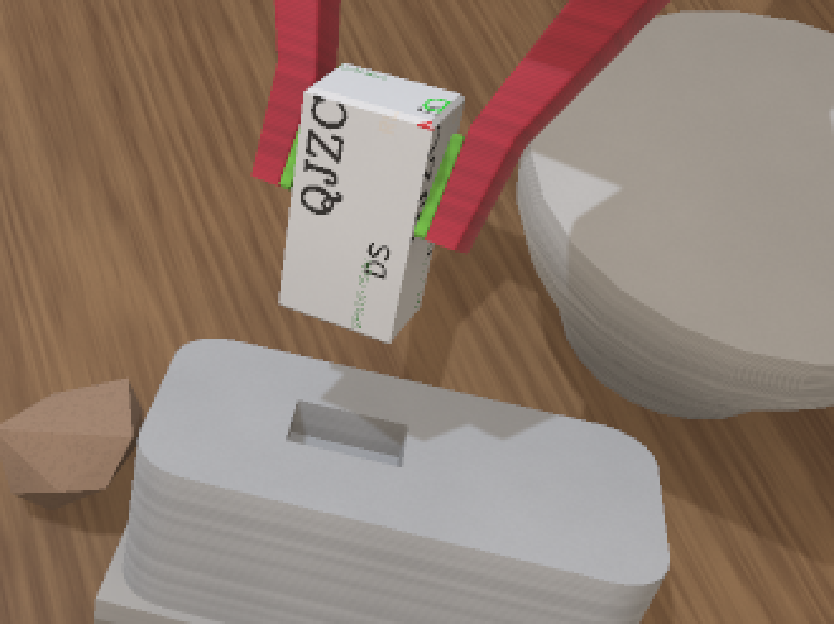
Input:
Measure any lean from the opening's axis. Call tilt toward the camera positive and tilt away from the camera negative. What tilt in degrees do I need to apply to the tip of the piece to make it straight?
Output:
+3°
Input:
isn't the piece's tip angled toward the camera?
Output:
no
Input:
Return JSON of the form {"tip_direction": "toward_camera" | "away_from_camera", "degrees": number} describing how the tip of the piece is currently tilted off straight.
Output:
{"tip_direction": "away_from_camera", "degrees": 3}
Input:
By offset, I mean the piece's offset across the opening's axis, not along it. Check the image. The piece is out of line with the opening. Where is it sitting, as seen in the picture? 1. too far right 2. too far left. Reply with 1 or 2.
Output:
2
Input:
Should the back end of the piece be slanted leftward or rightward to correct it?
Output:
It should be slanted rightward.
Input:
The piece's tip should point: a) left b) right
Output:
a
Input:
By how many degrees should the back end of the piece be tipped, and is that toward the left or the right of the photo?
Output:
4°, toward the right.
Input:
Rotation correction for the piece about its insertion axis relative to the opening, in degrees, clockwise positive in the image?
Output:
-17
